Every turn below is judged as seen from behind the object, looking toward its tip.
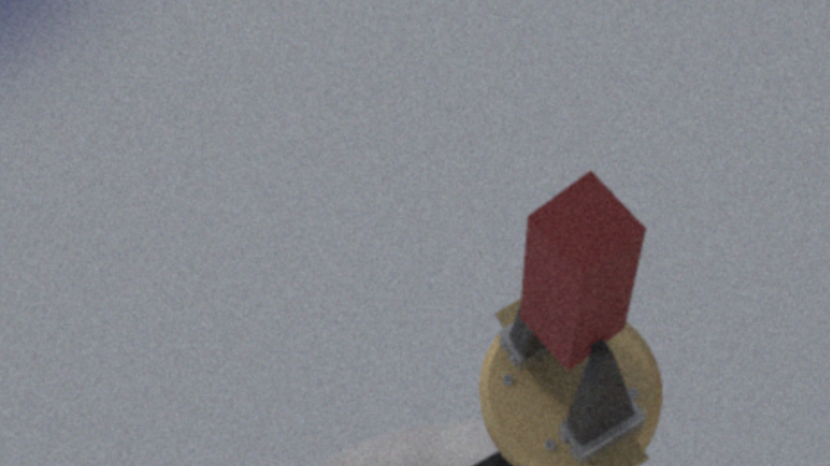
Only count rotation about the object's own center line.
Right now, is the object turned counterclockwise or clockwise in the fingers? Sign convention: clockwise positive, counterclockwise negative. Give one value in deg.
7
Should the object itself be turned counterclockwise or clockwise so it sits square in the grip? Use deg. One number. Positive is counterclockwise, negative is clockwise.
7
